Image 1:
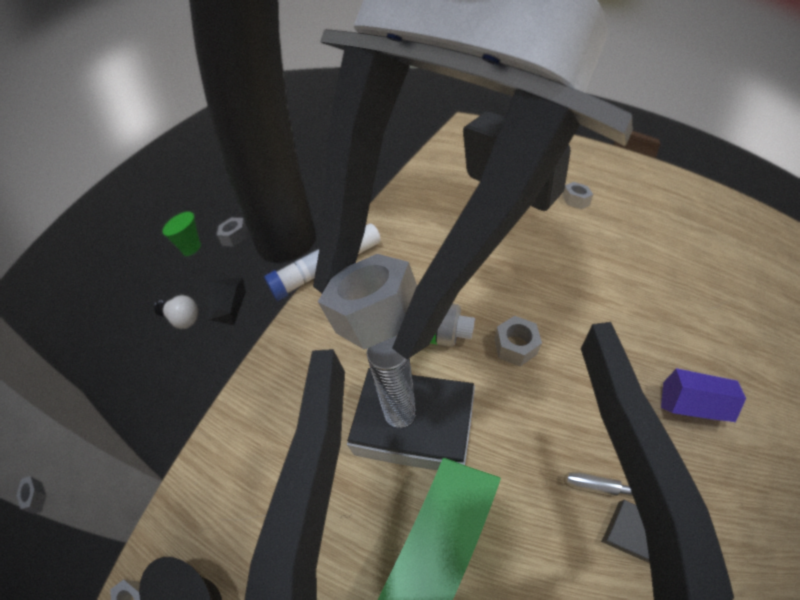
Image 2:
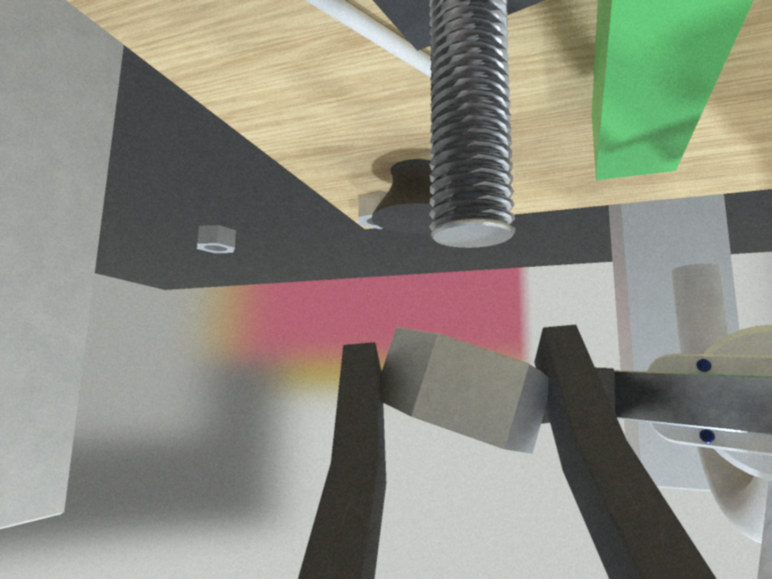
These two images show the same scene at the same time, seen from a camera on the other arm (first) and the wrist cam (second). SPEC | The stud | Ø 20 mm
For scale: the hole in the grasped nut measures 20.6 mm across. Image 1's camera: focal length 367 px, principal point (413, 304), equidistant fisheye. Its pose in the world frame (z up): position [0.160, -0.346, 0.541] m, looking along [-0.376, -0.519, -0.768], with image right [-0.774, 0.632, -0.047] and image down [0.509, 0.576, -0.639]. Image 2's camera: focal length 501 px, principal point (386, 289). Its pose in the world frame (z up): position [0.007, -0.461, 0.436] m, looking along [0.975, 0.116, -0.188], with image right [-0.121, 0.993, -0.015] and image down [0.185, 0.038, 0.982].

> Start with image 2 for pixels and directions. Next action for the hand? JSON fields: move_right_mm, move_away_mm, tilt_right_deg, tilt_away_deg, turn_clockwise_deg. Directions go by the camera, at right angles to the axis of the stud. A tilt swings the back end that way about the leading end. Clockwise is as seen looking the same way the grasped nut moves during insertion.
{"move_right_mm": 0.1, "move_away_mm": -1.0, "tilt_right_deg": 18, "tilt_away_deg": 1, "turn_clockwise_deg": 0}
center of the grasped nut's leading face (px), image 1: (378, 315)
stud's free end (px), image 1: (387, 350)
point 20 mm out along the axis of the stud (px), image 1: (382, 324)
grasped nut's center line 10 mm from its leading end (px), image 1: (369, 296)
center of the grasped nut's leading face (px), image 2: (473, 352)
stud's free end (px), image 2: (472, 237)
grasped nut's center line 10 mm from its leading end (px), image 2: (460, 394)
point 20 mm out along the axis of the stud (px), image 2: (473, 321)
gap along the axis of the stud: 27 mm
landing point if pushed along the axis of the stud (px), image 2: (471, 238)
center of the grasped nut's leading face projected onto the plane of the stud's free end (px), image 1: (385, 351)
